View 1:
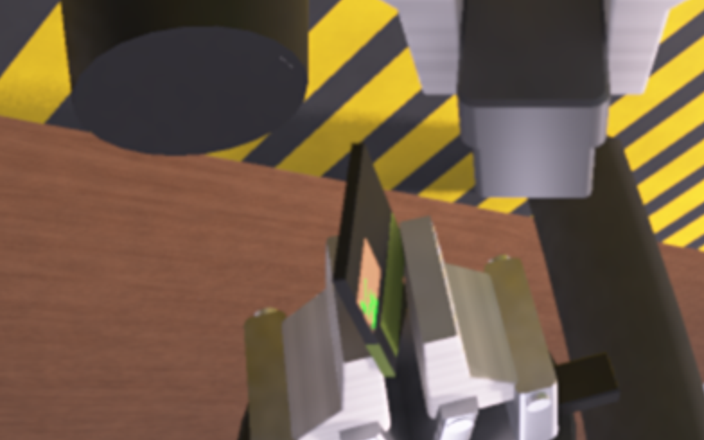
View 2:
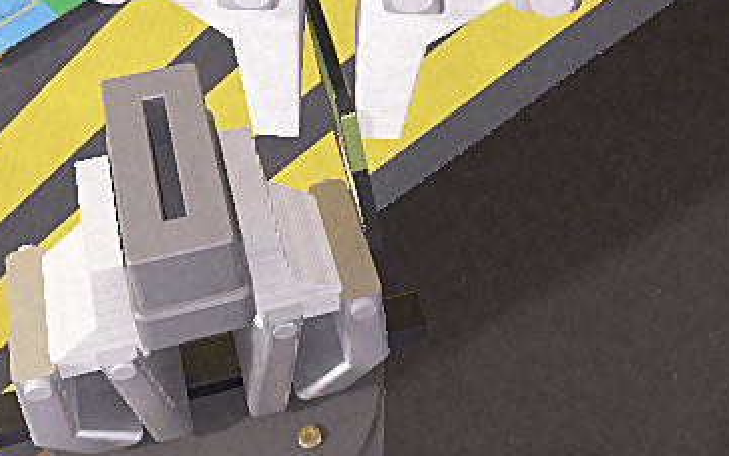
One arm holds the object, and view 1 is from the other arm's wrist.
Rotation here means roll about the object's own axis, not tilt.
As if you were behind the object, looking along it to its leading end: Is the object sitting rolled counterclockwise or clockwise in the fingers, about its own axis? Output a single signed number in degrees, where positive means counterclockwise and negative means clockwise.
15

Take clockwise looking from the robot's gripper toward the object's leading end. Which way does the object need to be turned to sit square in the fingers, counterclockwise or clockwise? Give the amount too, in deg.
clockwise, 15 deg

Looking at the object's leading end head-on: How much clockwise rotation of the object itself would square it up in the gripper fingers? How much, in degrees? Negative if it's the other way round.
-15

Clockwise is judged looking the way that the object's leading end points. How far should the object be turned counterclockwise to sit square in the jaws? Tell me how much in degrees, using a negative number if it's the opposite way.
-15
